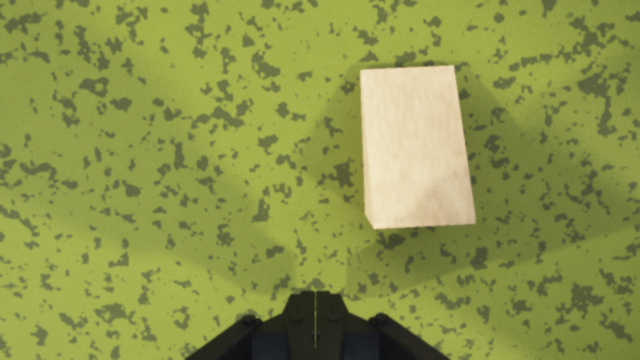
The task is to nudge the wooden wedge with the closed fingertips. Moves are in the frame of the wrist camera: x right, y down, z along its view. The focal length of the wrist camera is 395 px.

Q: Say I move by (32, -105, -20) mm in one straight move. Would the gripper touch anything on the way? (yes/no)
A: yes
